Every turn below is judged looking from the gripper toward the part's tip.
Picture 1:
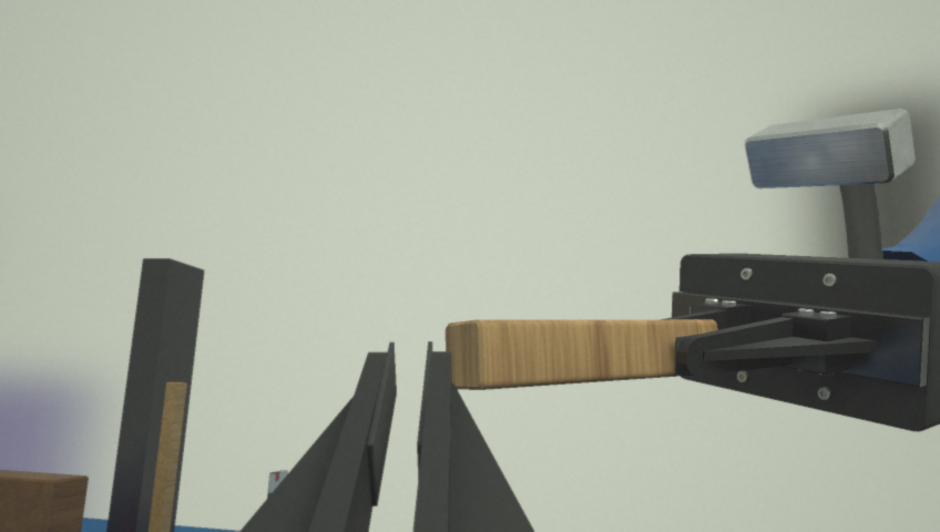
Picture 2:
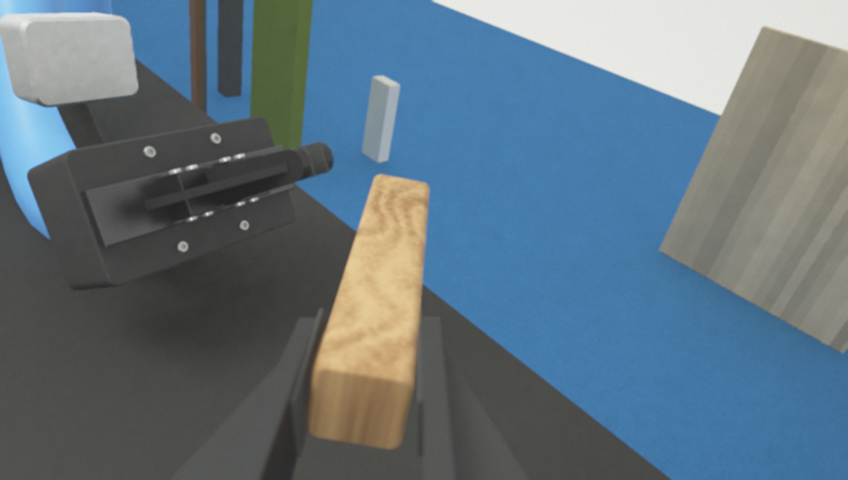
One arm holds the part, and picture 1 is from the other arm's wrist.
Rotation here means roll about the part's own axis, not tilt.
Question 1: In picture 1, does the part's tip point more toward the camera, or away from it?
toward
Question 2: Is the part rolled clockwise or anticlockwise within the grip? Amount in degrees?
11° clockwise
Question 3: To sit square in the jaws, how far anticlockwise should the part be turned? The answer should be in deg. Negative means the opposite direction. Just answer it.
+11
